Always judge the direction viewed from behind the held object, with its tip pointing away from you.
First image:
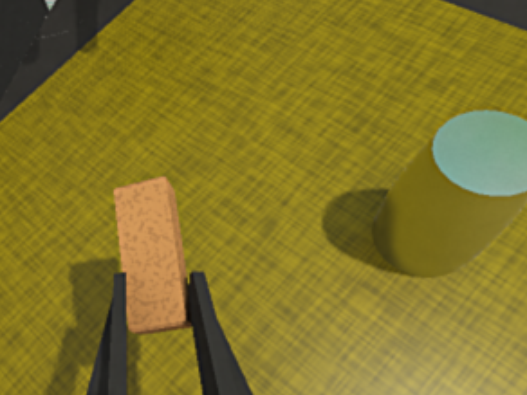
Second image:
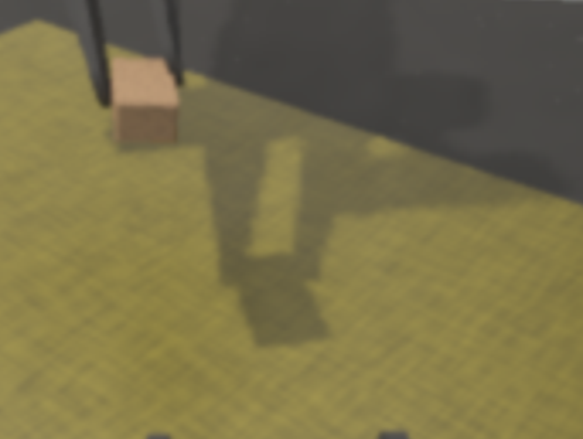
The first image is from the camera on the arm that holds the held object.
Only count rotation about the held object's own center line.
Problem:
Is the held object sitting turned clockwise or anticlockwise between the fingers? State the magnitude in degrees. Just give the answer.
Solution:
Anticlockwise, 19 degrees
